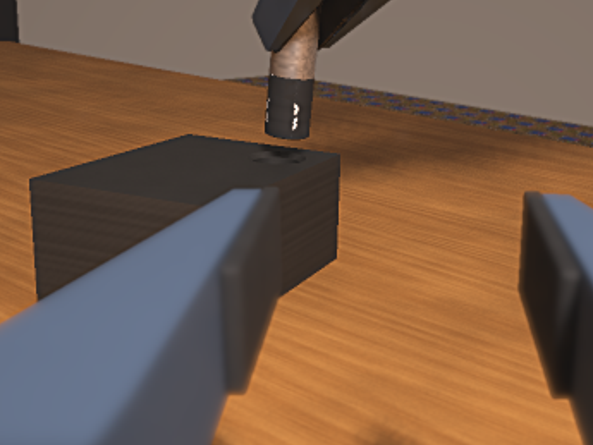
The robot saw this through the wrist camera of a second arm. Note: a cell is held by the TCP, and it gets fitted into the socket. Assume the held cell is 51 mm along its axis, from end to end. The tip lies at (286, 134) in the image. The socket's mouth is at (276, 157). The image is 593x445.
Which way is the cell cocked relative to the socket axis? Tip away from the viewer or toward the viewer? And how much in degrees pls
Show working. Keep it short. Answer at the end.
If it were straight, the cell would be seen about 79° from end-on
It's seen about 76° from end-on
Its top leans 79 - 76 = 3° toward the viewer, so its tip points away from the viewer
So: Away, 3°

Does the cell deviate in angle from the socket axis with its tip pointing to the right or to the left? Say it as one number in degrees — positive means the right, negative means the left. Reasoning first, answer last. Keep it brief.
Tip at (286, 134)
30 mm back along its center line: (295, 40)
If it were straight, that would be at (288, 39)
The difference has a component of 6.7 px to the right
At about 3.25 px/mm, that's 6.7 / 3.25 = 2.1 mm
Its top leans asin(2.1 / 30) = 4° that way, so its tip points to the left
So: -4
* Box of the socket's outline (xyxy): [251, 152, 301, 163]
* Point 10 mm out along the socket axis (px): (276, 126)
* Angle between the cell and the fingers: 46°
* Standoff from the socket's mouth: 7.1 mm
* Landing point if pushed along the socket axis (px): (286, 156)
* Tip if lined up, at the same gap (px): (276, 135)
